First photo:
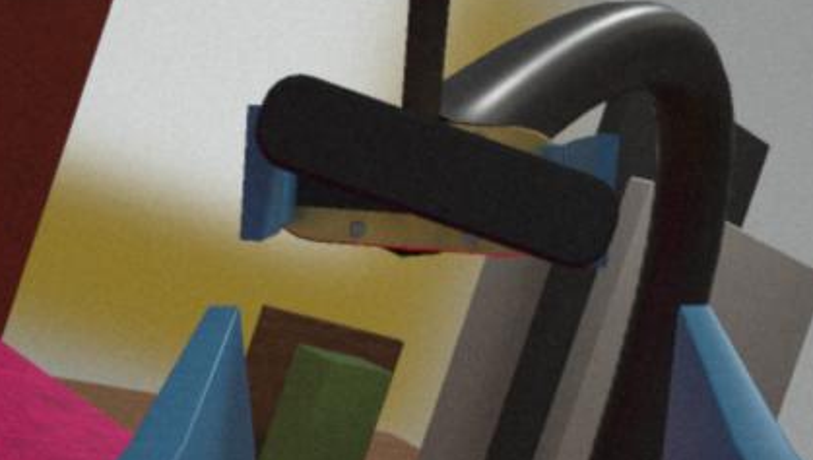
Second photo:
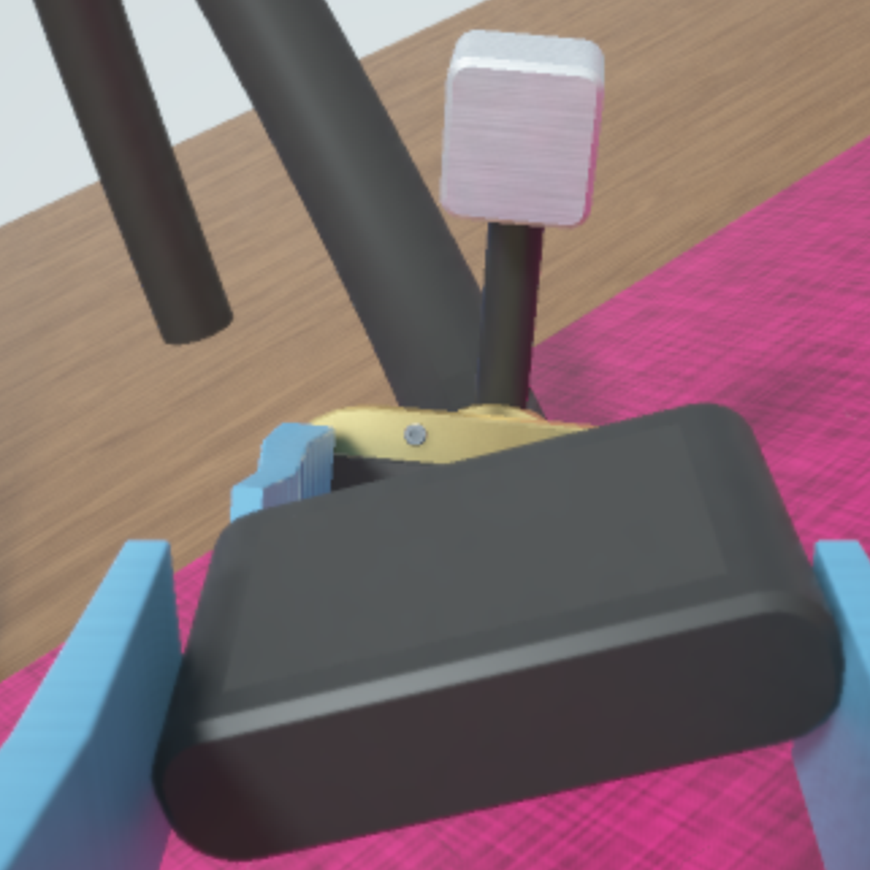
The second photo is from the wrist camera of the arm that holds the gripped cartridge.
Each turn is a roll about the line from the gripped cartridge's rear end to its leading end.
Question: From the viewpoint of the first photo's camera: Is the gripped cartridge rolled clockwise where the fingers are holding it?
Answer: Yes
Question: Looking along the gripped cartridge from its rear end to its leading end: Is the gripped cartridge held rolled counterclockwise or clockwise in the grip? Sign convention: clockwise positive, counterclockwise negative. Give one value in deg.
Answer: -15
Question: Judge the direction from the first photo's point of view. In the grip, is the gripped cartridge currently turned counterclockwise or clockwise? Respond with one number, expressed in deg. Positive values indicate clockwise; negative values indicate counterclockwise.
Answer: +15
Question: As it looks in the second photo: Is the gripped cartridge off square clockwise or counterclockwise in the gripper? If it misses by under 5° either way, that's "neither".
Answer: Counterclockwise
